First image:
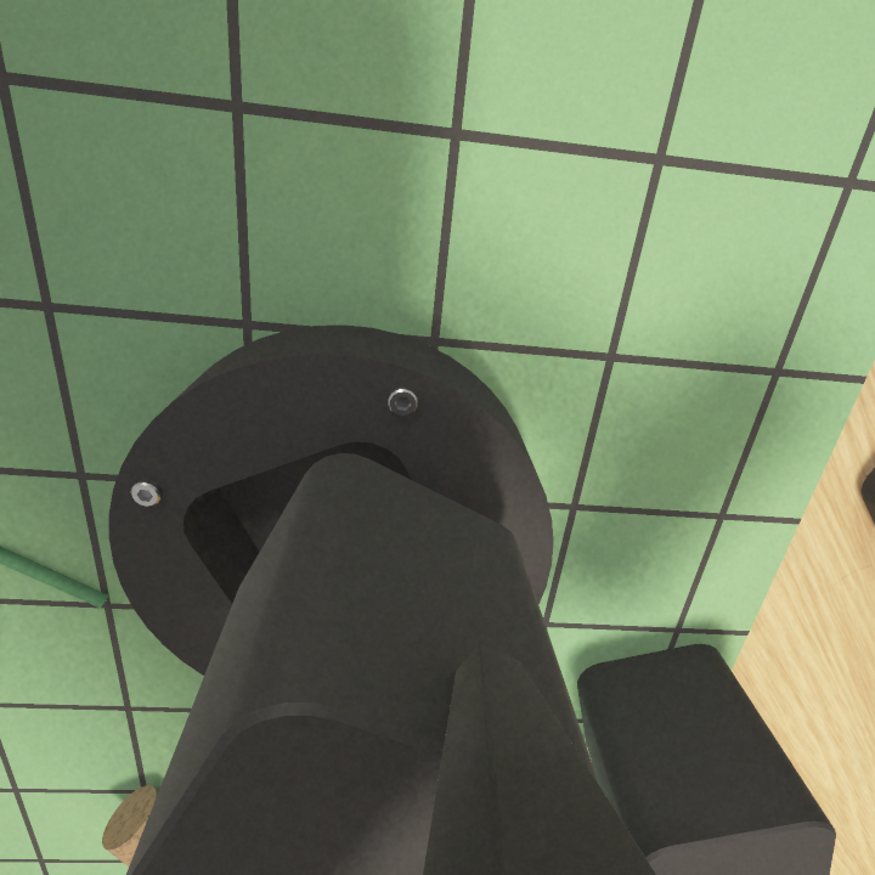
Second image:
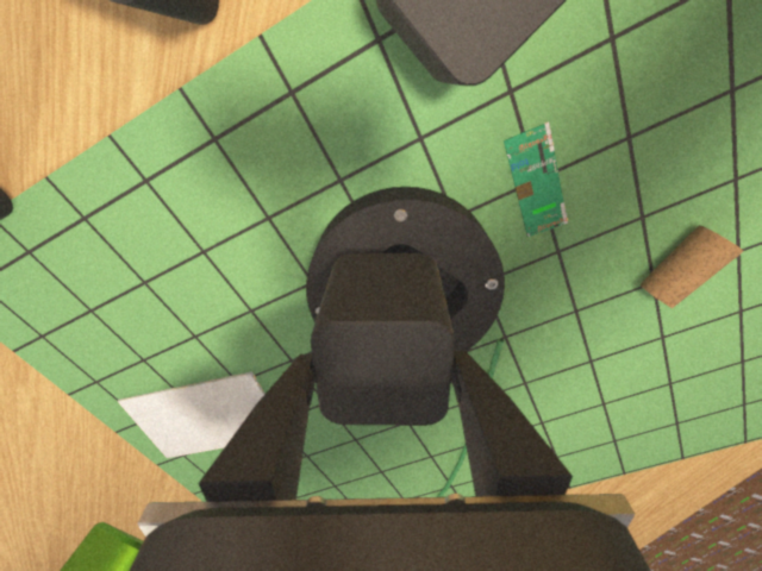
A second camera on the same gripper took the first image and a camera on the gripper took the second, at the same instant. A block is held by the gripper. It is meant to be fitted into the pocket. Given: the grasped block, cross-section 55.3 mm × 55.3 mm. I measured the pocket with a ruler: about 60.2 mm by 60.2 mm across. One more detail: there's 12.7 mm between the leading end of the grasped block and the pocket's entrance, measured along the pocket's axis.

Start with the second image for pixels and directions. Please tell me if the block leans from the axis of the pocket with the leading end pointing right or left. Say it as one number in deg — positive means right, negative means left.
1
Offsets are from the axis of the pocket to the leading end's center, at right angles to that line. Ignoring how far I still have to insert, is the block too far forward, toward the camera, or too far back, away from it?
It's too far forward.
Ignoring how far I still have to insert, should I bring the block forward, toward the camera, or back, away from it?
I should bring it back.
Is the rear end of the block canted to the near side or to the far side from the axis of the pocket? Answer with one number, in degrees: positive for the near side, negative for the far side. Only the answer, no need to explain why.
1
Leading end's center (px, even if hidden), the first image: (377, 576)
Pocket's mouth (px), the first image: (326, 560)
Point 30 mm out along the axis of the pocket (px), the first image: (306, 648)
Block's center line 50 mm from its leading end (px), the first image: (367, 783)
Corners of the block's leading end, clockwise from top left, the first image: (328, 441), (529, 540), (416, 682), (228, 611)
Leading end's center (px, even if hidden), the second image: (385, 298)
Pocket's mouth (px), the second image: (405, 301)
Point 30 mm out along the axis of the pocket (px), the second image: (408, 332)
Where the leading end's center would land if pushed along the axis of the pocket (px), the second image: (385, 287)
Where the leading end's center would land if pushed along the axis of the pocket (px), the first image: (380, 544)
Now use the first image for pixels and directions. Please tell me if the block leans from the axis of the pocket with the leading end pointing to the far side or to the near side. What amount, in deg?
Far side, 1 deg
